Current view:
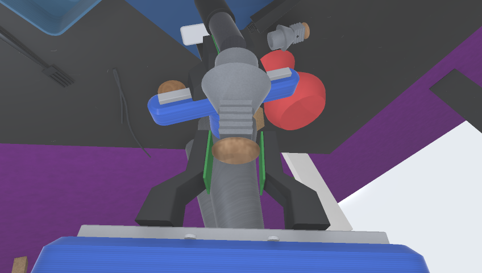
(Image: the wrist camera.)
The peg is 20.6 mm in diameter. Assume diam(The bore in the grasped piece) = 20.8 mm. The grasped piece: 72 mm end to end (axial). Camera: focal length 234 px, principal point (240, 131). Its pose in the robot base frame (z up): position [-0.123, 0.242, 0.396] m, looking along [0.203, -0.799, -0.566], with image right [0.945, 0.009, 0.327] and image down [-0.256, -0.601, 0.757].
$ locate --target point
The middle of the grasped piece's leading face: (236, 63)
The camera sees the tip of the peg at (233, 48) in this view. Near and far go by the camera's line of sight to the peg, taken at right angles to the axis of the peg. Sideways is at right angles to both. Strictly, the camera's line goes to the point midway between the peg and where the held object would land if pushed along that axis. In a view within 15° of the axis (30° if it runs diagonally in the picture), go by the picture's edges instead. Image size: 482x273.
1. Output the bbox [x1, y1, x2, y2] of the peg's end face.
[220, 35, 246, 59]

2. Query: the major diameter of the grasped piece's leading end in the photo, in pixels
43 px

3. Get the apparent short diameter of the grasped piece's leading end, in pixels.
31 px

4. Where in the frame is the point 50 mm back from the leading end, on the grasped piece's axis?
(236, 125)

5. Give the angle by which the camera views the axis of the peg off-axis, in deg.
36.9°

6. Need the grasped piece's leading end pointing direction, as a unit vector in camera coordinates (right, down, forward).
[0.00, -0.89, 0.45]

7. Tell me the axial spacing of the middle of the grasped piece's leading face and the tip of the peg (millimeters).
17 mm

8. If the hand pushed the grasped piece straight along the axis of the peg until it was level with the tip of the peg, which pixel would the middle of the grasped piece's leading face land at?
(229, 49)

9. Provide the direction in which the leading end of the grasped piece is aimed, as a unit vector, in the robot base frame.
[0.32, 0.17, -0.93]

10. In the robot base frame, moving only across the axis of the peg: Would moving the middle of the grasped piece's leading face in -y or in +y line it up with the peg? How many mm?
+y, 1 mm

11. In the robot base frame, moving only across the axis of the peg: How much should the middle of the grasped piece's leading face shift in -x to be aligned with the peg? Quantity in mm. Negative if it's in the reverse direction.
-3

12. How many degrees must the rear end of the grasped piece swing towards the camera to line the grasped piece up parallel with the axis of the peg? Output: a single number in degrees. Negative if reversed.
2.7

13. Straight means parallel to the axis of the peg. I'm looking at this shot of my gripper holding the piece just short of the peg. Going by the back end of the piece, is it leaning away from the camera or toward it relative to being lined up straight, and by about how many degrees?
Away from the camera, 2.7°

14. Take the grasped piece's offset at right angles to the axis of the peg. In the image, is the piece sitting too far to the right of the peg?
No

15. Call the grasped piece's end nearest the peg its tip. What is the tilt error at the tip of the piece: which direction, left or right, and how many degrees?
Right, 20.2°

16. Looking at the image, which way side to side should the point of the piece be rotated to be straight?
Left

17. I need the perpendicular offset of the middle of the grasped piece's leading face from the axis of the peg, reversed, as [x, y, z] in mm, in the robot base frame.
[3.0, 0.9, 0.1]

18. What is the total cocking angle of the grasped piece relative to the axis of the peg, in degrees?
20.4°
